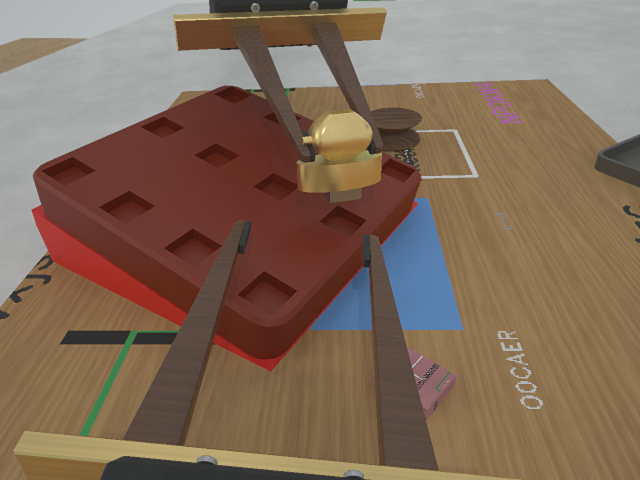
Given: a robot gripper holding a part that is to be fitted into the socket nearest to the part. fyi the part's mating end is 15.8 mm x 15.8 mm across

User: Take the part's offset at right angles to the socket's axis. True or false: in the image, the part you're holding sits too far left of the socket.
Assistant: True
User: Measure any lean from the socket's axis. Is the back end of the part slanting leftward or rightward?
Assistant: It slants leftward.
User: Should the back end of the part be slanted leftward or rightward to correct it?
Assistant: It should be slanted rightward.
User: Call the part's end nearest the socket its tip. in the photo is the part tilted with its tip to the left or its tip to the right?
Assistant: right
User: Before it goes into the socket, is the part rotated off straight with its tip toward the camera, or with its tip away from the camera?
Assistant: It's rotated with its tip toward the camera.
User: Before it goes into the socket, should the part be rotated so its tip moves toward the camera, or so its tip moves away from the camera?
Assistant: It should be rotated so its tip moves away from the camera.
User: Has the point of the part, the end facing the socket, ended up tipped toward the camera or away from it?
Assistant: Toward the camera
